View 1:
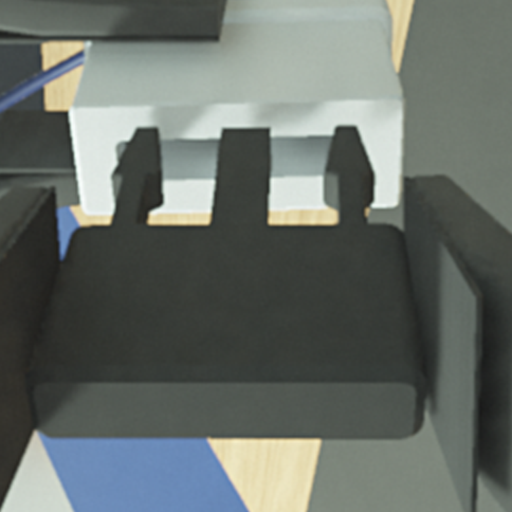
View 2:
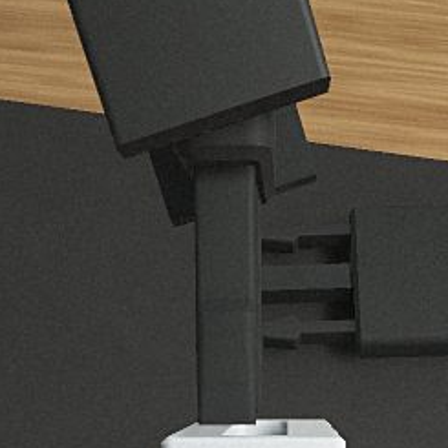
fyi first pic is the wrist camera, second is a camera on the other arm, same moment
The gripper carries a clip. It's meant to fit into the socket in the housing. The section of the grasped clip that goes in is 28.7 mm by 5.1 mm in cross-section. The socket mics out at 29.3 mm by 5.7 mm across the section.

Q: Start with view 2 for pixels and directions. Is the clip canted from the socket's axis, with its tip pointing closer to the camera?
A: no
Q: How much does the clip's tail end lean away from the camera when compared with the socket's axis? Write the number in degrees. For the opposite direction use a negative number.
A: -3
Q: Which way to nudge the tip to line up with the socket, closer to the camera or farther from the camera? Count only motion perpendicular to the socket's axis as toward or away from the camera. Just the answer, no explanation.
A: closer
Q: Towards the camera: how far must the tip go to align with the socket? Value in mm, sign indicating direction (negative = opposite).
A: 1.0
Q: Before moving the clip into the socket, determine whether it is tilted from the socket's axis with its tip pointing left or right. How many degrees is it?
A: 0°
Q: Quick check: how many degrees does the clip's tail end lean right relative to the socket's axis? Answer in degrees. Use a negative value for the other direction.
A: 0
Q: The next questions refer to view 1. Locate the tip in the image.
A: (246, 144)
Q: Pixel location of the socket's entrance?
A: (239, 158)
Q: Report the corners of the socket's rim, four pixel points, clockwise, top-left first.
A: (113, 140), (364, 133), (362, 175), (118, 182)
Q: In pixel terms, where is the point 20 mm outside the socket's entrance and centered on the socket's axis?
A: (239, 255)
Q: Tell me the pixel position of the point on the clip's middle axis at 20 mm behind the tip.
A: (238, 241)
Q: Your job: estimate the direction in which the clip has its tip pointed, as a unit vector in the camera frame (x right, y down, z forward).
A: [0.02, -0.53, 0.85]
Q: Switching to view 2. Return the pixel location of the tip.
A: (233, 413)
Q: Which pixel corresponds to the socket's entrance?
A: (259, 427)
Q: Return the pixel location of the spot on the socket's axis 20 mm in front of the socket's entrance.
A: (258, 219)
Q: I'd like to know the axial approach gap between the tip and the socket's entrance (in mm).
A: 1.3
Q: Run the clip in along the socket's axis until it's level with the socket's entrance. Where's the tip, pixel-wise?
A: (234, 426)
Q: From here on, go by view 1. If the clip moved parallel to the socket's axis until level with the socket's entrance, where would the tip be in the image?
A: (246, 139)
